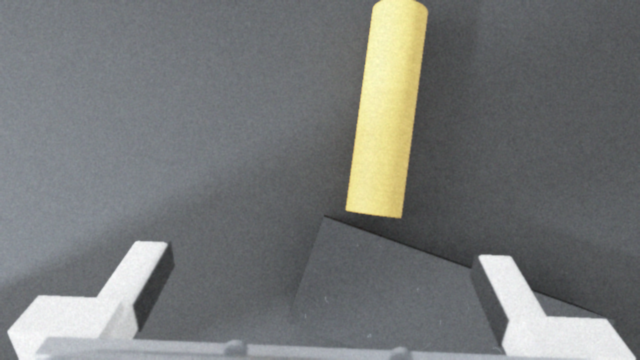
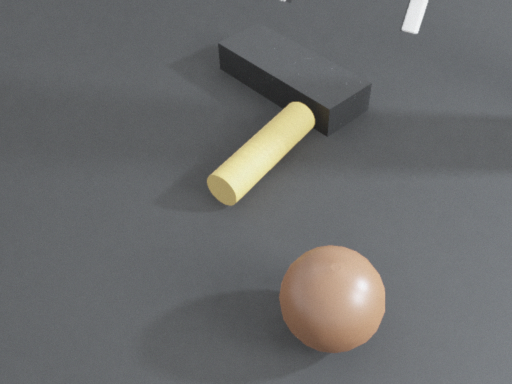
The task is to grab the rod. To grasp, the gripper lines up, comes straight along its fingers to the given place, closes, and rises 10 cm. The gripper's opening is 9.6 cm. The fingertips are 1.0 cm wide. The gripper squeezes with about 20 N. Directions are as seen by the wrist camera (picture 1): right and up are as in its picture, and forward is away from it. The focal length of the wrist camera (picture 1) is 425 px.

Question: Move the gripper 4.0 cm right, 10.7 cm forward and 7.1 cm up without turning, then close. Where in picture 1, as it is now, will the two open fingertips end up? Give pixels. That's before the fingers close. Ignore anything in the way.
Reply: (307, 98) and (475, 104)

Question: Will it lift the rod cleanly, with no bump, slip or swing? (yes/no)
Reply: yes

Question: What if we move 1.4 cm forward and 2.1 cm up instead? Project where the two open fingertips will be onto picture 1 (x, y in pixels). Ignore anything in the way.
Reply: (186, 187) and (458, 198)

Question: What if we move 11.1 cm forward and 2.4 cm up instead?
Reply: (239, 178) and (403, 185)

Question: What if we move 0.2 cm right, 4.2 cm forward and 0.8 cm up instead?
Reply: (211, 217) and (440, 226)

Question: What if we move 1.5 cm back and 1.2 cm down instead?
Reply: (155, 306) and (491, 320)
